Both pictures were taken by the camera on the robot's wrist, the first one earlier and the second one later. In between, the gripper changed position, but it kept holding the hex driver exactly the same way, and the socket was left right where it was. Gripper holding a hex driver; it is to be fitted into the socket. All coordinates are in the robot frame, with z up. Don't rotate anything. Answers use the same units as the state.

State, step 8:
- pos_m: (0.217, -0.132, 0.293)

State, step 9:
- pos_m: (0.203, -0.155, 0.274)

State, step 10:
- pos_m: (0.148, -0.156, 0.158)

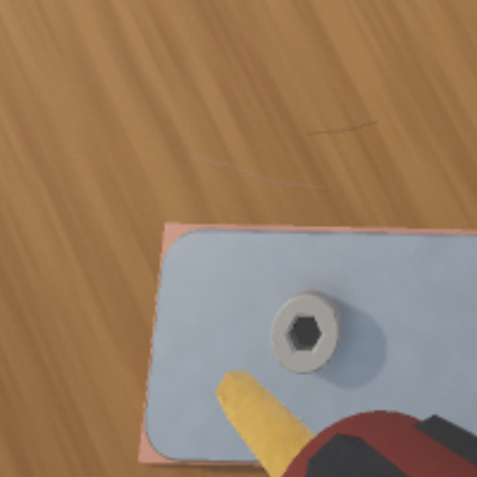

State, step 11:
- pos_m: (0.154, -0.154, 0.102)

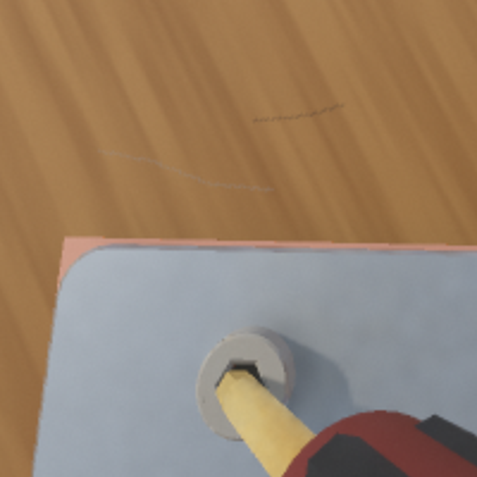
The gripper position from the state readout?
(0.154, -0.154, 0.102)
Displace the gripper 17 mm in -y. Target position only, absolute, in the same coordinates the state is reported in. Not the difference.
(0.154, -0.171, 0.102)
